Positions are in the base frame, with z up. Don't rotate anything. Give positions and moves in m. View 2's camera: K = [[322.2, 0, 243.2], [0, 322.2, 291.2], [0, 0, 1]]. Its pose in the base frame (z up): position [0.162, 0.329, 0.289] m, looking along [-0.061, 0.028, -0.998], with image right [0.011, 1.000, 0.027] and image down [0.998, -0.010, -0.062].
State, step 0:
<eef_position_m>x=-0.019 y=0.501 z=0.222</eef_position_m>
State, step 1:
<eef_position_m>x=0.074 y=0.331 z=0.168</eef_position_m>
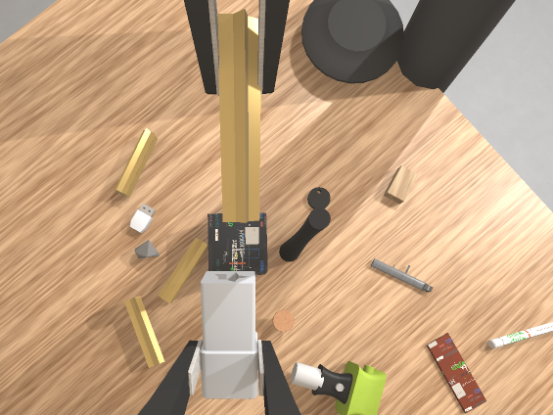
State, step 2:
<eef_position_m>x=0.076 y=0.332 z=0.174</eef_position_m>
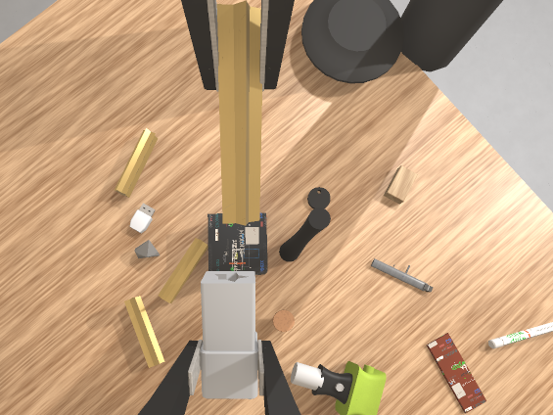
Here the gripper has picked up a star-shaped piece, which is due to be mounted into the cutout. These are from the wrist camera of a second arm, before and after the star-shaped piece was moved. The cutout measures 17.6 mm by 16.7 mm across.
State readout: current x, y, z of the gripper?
x=0.076 y=0.332 z=0.174
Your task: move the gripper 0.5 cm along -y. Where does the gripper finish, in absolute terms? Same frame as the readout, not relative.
x=0.076 y=0.327 z=0.174
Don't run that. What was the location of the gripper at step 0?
x=-0.019 y=0.501 z=0.222
